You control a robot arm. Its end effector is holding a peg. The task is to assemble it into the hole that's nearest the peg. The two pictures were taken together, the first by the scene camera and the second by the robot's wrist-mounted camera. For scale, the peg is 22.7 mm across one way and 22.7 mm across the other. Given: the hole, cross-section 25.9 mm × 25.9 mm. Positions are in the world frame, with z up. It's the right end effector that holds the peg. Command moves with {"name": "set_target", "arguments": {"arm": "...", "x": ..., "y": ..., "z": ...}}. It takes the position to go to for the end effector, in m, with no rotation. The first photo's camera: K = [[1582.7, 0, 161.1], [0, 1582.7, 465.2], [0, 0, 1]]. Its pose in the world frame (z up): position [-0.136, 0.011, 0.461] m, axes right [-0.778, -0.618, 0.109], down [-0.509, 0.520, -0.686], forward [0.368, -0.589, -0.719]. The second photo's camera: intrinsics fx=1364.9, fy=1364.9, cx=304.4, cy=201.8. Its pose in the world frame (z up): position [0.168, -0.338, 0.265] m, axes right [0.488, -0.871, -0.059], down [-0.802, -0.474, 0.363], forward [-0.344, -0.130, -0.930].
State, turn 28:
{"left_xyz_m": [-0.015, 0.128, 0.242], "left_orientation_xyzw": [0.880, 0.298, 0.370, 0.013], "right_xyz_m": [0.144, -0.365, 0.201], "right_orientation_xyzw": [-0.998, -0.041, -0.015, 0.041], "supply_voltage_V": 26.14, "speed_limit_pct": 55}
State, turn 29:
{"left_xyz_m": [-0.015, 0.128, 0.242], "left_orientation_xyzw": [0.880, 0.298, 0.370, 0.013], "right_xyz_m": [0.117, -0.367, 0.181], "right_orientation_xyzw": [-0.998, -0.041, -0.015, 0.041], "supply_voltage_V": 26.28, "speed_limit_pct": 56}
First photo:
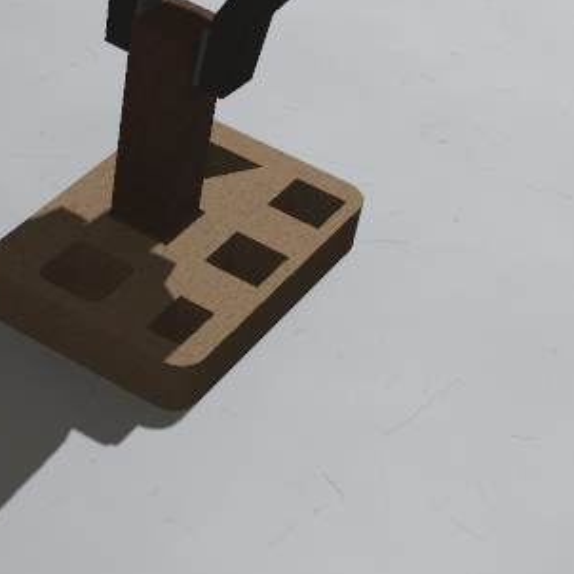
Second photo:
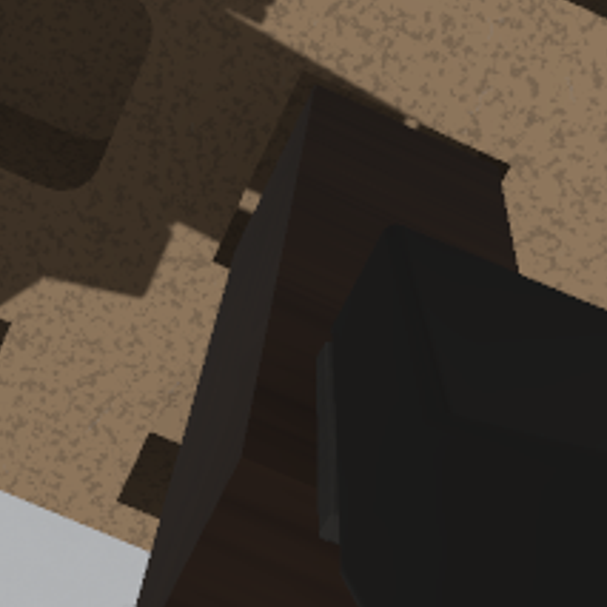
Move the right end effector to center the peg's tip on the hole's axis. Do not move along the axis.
{"name": "set_target", "arguments": {"arm": "right", "x": 0.116, "y": -0.367, "z": 0.181}}
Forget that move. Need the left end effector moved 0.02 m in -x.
{"name": "set_target", "arguments": {"arm": "left", "x": -0.035, "y": 0.128, "z": 0.242}}
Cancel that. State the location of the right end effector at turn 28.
[0.144, -0.365, 0.201]
